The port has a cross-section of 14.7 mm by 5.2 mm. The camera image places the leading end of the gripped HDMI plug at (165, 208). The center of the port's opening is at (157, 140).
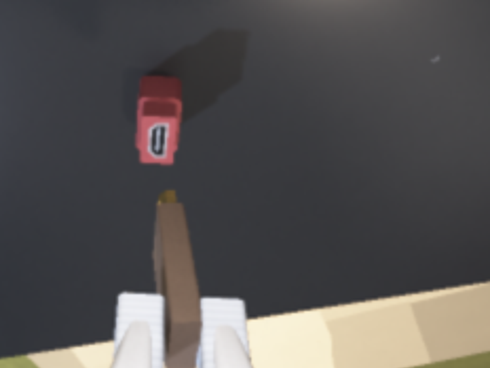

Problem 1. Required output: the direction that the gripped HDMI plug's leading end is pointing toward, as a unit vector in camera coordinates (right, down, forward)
[-0.07, -0.56, 0.82]

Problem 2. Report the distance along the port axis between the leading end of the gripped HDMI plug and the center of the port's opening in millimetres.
57.9 mm

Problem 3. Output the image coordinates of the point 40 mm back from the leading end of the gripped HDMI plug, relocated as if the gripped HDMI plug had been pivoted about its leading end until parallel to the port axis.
(163, 330)

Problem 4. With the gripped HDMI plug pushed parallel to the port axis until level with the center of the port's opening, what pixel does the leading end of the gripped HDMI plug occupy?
(166, 98)

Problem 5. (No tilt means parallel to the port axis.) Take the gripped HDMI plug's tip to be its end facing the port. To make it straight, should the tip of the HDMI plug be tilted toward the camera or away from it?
The tip should be tilted 5° toward the camera.

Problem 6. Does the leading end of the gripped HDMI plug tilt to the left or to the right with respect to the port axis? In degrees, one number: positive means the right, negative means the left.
-5

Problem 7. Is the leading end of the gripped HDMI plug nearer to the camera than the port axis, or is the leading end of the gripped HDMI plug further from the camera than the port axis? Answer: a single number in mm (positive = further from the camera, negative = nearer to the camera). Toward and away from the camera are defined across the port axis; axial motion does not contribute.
-19.7

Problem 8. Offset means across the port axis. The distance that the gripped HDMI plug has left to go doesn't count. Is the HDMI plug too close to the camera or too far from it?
Too close

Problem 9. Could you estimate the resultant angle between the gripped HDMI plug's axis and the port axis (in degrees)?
7°
